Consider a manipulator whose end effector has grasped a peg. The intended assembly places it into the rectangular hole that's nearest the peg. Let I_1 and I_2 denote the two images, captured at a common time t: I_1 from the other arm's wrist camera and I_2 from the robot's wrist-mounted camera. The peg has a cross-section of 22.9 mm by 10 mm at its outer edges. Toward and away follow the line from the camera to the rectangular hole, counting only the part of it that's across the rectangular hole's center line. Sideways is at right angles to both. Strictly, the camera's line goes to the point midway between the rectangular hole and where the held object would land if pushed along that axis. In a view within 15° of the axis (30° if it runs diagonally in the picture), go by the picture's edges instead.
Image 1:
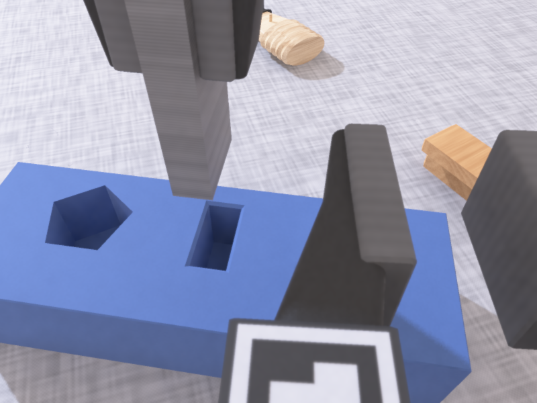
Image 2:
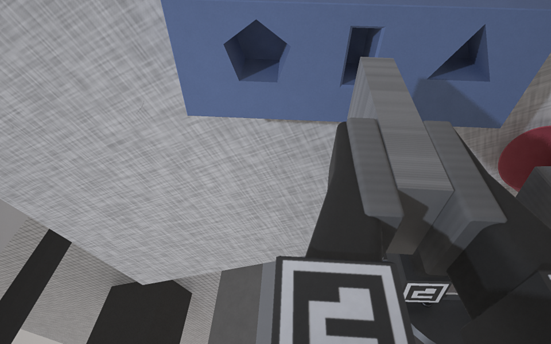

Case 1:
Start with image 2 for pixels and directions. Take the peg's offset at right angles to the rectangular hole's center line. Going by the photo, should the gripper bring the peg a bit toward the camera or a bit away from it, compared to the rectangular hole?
A bit away from the camera, 2.3 mm.
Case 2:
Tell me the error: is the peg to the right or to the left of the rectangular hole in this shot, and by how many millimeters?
To the left, 0.7 millimeters
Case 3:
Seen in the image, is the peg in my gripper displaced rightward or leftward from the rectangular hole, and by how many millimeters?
Leftward, 0.7 mm
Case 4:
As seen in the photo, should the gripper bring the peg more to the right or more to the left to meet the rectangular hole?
It should bring it more to the right.
